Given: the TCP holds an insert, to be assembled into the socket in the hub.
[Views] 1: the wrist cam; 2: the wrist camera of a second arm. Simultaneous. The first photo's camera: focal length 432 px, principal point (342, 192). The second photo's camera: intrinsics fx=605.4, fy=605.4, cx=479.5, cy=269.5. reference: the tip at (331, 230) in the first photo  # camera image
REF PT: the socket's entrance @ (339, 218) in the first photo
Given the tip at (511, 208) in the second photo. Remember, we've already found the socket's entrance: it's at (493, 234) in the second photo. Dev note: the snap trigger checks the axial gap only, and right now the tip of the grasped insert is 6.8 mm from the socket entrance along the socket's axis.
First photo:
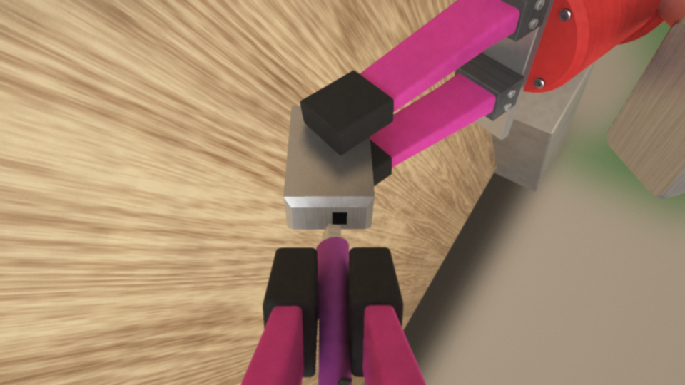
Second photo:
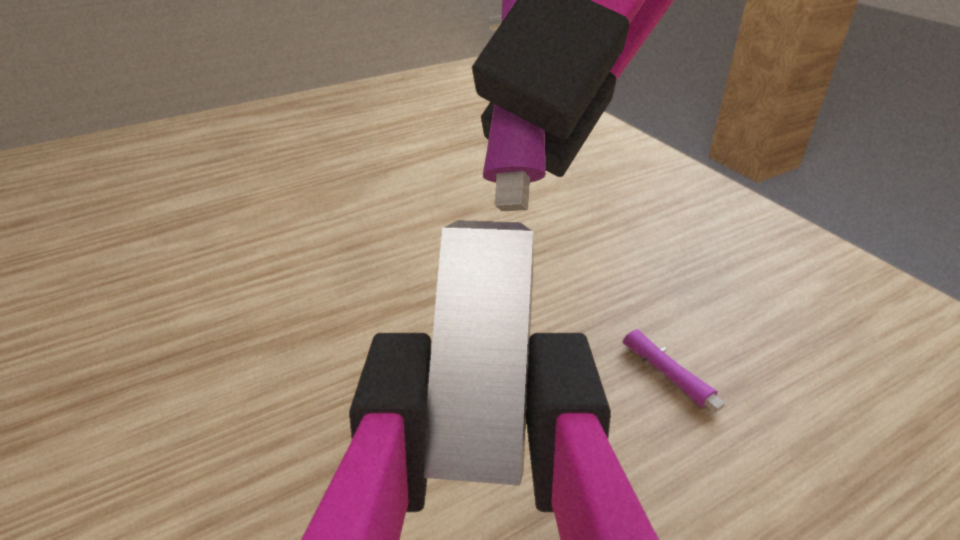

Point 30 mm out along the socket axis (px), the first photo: (341, 305)
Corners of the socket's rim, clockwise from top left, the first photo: (332, 212), (347, 211), (346, 224), (332, 224)
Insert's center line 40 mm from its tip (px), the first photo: (334, 362)
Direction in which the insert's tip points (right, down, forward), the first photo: [-0.04, -0.76, 0.65]
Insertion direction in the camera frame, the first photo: [-0.02, -0.77, 0.64]
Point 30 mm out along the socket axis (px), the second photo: (502, 100)
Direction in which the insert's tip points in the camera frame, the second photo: [-0.08, 0.97, -0.22]
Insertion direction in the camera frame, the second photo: [-0.07, 0.97, -0.24]
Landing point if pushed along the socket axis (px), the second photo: (509, 239)
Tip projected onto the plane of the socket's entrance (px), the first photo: (331, 212)

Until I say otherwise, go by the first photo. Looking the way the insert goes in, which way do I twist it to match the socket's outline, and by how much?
Counterclockwise, 18°

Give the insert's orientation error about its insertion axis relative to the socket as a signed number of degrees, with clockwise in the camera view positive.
18°

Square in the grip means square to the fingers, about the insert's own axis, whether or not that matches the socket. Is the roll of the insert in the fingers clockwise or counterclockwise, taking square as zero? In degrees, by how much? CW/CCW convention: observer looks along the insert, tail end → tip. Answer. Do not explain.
Clockwise, 18°

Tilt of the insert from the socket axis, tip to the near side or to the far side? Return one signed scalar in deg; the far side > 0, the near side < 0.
1

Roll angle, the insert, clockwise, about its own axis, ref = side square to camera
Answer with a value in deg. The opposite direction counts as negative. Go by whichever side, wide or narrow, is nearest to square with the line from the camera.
19

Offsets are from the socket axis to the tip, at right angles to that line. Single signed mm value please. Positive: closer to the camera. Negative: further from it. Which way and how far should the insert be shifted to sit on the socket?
-3.2

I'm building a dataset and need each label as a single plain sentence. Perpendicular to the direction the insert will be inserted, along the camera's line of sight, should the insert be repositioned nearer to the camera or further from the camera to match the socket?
It should be repositioned further from the camera.
